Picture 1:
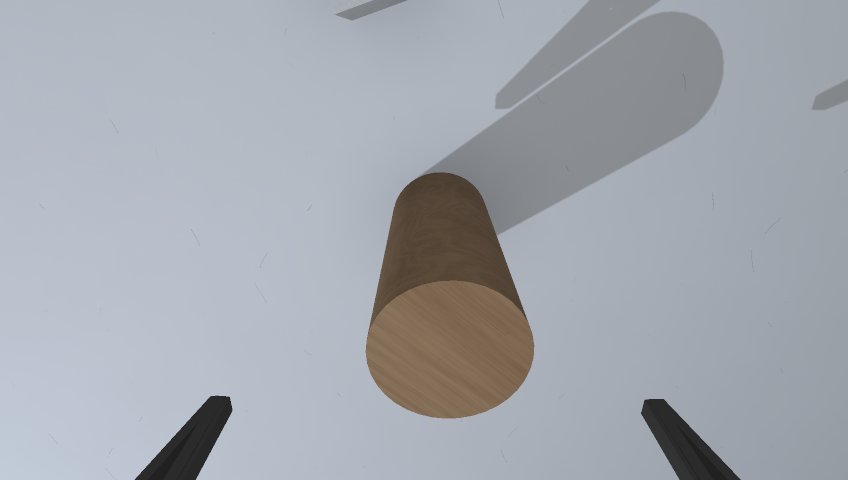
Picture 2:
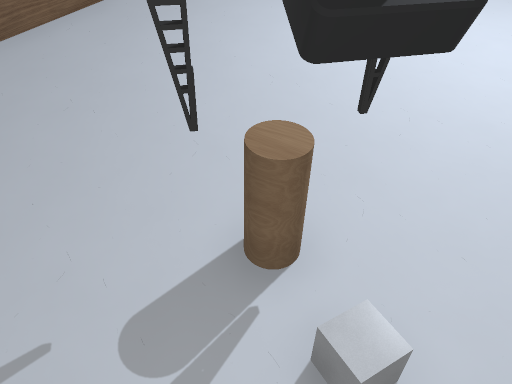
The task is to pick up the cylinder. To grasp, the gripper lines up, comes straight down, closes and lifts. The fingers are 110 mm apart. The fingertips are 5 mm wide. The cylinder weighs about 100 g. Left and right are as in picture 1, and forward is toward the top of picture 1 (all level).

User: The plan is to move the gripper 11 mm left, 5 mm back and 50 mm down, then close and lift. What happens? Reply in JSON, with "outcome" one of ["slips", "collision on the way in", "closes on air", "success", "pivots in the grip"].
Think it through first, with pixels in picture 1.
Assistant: Open fingertips: (259, 315) and (552, 317)
Their height above the table: 62 mm
Way in: clear.
The fingers overlap it by 44 mm from their tips.
They meet a corner or a slope.
That's too steep for friction to hold.
Answer: {"outcome": "slips"}

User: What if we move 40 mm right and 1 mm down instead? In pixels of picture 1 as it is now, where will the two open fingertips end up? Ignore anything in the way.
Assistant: (381, 401) and (791, 404)
